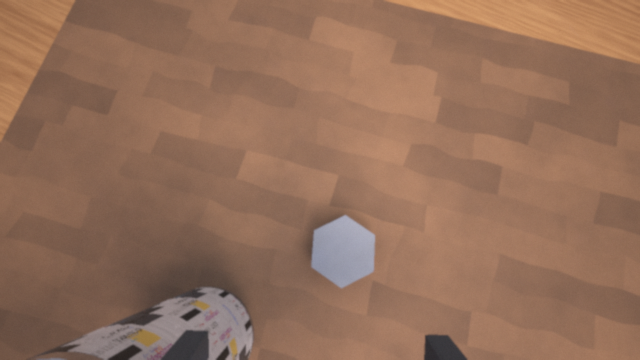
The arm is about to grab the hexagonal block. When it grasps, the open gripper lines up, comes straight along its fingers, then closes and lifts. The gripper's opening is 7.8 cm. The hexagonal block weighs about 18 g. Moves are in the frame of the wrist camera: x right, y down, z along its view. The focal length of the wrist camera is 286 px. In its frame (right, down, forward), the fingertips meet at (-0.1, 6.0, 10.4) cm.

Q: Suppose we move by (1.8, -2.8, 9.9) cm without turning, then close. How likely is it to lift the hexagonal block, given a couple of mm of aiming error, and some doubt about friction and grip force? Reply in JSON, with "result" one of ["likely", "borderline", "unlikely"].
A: {"result": "borderline"}

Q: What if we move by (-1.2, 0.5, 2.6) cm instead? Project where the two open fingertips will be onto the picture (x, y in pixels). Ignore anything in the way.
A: (206, 321) and (377, 324)

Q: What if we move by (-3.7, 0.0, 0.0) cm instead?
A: (108, 344) and (323, 348)

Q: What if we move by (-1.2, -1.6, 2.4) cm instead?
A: (203, 277) and (378, 280)

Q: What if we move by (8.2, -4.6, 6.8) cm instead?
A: (390, 202) and (519, 205)

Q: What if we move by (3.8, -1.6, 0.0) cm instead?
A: (313, 298) and (529, 302)

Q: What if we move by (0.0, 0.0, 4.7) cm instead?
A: (243, 292) and (391, 295)
